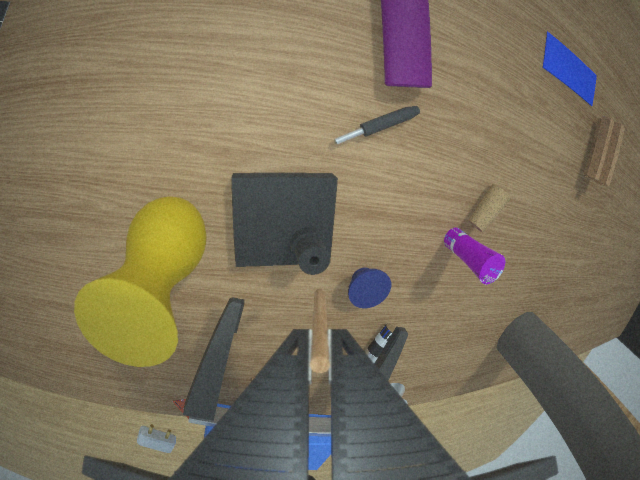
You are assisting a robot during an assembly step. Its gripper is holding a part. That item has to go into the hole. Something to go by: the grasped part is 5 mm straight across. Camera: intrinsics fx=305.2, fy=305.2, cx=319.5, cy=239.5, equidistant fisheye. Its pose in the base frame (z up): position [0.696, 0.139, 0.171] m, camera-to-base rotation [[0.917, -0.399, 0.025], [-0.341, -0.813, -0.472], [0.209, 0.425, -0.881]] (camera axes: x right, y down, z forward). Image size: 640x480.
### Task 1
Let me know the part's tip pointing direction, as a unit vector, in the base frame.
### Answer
[0.07, -0.38, -0.92]
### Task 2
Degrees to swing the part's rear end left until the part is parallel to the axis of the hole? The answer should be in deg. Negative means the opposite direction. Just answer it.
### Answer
-5
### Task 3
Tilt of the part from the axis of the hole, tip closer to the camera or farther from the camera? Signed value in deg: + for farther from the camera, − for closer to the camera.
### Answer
+22
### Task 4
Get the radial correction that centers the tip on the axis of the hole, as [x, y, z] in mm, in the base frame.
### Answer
[3.2, -1.2, 0.0]
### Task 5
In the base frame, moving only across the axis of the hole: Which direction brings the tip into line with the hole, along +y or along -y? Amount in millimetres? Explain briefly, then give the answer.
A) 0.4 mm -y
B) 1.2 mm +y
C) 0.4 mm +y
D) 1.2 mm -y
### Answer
Move right ≈ 3.2 mm, along [1.00, -0.06, 0.00]
Move farther from the camera ≈ 1.0 mm, along [-0.06, -1.00, 0.00]
y: 3.2 × -0.06 + 1.0 × -1.0 = -1.2 mm
So: D
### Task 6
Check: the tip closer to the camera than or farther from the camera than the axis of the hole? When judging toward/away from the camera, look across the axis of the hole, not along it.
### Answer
Closer
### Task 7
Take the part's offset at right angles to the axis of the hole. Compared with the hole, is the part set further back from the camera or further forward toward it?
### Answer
Further forward
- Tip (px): [320, 293]
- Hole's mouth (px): [314, 261]
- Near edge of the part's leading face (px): [318, 288]
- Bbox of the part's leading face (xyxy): [314, 288, 325, 299]
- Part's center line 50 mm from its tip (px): [320, 343]
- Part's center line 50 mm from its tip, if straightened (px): [352, 381]
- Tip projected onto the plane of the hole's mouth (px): [308, 261]
